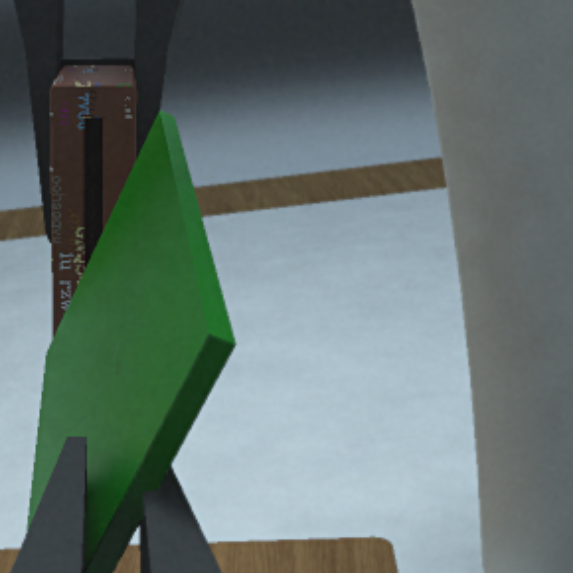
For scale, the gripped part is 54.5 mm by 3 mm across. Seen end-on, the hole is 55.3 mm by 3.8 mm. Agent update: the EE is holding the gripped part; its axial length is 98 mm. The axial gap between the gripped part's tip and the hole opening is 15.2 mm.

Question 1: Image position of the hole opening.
[93, 250]
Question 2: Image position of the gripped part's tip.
[107, 239]
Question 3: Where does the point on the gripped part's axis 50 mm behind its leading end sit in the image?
[109, 353]
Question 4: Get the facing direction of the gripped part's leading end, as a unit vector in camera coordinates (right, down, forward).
[0.02, -0.37, 0.93]
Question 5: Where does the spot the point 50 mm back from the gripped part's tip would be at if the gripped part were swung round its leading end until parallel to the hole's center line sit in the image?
[103, 324]
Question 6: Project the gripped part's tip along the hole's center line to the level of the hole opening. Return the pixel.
[108, 221]
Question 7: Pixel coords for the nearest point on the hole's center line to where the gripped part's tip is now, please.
[91, 271]
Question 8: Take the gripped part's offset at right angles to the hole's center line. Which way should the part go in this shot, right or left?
It should go left.
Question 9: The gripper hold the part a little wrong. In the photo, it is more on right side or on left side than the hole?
Right side
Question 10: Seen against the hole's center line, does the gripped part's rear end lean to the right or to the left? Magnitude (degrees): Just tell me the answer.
Right, 1 degree
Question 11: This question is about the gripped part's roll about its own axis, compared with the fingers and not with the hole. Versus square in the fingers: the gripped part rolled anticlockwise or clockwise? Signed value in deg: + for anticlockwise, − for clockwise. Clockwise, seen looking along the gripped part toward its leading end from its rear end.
-24
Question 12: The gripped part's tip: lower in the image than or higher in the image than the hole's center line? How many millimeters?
Higher, 6.4 mm
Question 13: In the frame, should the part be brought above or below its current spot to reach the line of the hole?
Below
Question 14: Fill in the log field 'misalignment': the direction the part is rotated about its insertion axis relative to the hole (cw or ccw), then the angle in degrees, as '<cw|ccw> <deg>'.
cw 24
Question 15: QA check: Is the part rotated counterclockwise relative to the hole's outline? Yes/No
No
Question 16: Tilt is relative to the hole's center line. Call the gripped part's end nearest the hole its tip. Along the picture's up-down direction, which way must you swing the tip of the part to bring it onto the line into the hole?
Downward
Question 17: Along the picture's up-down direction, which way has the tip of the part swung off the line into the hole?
Upward
